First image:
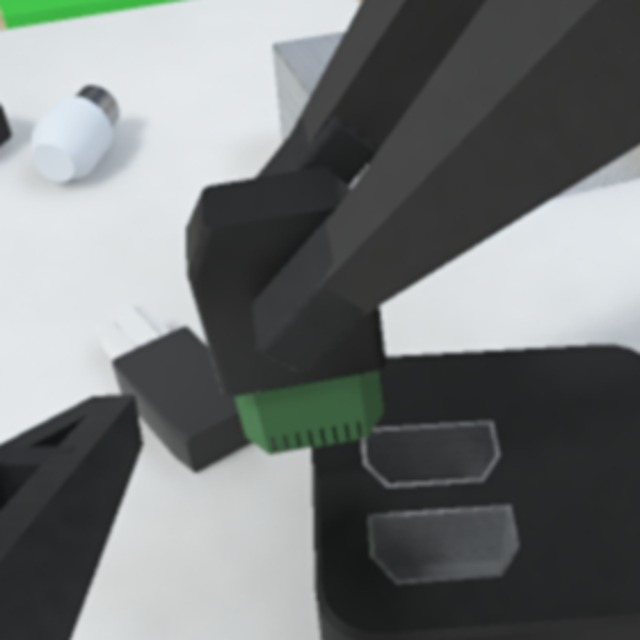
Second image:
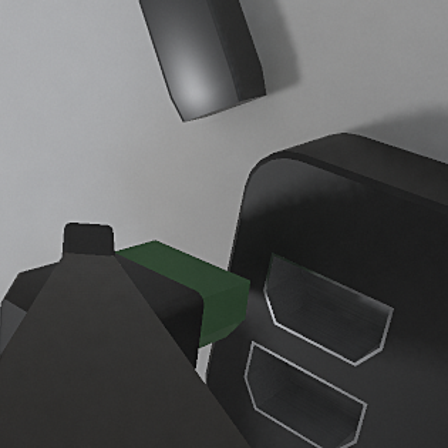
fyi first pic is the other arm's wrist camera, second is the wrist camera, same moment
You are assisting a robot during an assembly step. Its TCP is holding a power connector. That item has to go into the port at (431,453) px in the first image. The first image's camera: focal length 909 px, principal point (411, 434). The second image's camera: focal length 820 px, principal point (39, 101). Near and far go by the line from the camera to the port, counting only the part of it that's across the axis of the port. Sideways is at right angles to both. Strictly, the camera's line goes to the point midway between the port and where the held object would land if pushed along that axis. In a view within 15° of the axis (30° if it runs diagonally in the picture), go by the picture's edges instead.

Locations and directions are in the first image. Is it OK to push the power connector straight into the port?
Not yet. Tilt the power connector's back end 4 degrees to the right, pivoting on its tip. Turn it 5 degrees clockwise, as seen from its back end. Move the power connector 19.0 mm to the right and 2.2 mm further from the camera. Then push it straight in.
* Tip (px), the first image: (314, 420)
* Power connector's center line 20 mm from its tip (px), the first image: (294, 321)
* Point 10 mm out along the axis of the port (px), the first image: (432, 412)
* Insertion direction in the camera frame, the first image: [-0.01, 0.68, 0.73]
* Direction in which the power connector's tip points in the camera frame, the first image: [0.07, 0.69, 0.72]
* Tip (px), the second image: (197, 289)
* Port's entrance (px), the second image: (321, 312)
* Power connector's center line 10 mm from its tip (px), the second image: (162, 302)
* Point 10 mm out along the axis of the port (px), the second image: (294, 329)
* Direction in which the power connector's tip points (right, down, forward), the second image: [0.75, -0.08, 0.66]
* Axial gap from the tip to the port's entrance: 11.2 mm
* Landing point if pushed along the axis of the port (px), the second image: (230, 273)
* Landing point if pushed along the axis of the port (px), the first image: (319, 466)
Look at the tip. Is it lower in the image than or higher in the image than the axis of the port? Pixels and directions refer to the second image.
Higher
